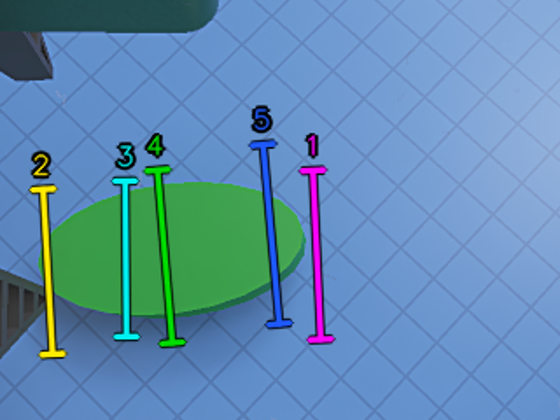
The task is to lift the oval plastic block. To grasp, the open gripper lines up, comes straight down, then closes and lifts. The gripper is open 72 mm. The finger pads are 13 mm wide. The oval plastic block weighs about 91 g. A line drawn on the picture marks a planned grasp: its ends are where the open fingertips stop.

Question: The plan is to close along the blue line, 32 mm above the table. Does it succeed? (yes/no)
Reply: no
